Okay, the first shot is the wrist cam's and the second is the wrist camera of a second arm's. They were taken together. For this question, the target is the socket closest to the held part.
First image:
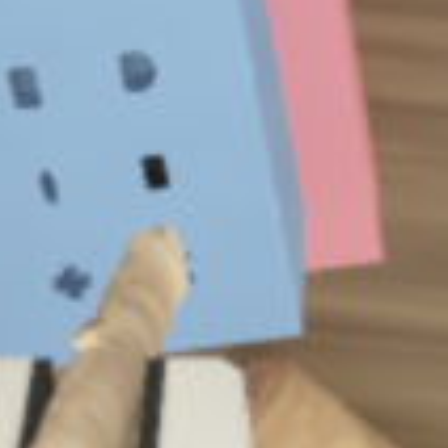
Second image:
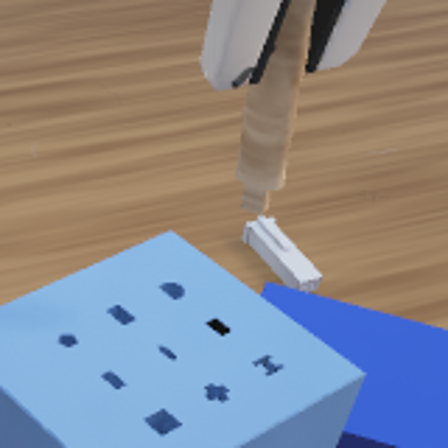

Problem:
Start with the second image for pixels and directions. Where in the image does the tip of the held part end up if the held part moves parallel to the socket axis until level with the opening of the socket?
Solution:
x=227, y=315

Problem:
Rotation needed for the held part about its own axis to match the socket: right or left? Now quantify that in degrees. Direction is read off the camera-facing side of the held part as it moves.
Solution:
Can't tell exactly from this view: somewhere between 39 degrees left and 8 degrees left. A closer look or another angle would help.

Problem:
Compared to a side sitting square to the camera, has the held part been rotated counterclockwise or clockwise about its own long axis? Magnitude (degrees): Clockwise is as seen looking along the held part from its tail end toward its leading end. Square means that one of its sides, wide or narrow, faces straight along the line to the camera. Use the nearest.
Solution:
Hard to tell from this view: probably between 40 degrees clockwise and 7 degrees counterclockwise. A closer look or another angle would help.

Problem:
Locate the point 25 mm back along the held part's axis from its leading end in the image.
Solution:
x=281, y=41

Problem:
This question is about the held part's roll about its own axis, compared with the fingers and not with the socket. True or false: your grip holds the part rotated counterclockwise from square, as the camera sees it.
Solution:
True

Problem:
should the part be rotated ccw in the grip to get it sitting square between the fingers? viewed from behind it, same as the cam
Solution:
no

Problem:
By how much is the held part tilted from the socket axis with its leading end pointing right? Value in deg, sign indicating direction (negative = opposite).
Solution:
4

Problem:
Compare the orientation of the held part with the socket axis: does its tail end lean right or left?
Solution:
Left

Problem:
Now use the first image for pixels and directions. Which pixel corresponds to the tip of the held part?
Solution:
x=168, y=241

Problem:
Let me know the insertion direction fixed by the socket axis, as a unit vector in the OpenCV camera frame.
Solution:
[0.03, -0.38, 0.92]

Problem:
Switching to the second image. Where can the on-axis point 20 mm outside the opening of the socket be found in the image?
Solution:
x=245, y=217

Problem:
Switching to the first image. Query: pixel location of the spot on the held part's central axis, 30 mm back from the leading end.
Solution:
x=92, y=412

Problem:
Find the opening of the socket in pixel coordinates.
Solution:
x=155, y=172

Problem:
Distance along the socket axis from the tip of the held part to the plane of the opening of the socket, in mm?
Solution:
20 mm

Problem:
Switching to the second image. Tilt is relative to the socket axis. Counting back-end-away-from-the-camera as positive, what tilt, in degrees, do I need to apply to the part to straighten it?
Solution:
5 degrees

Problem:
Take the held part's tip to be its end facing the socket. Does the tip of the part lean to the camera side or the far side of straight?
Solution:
It leans to the far side, by 5°.

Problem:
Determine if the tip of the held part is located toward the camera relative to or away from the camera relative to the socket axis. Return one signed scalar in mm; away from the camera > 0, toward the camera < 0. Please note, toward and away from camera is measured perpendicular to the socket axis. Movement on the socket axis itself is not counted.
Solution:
3

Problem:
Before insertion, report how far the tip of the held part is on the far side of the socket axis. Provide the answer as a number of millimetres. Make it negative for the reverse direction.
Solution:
3

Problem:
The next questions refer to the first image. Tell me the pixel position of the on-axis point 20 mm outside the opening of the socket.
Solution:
x=136, y=258

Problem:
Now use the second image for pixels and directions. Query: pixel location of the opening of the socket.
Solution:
x=218, y=326

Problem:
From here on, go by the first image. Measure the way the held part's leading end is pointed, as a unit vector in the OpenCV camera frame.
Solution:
[0.15, -0.39, 0.91]

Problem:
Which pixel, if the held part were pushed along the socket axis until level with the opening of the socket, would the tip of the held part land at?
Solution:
x=183, y=157

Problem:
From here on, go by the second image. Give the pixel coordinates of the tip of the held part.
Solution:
x=254, y=208

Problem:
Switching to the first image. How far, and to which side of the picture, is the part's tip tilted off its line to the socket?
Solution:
7° to the right

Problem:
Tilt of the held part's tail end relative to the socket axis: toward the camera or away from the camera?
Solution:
Away

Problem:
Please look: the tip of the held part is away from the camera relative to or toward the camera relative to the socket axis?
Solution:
Toward

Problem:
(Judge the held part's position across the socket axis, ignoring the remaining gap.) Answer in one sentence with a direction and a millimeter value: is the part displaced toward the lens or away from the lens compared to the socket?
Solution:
It is displaced 2 mm toward the lens.
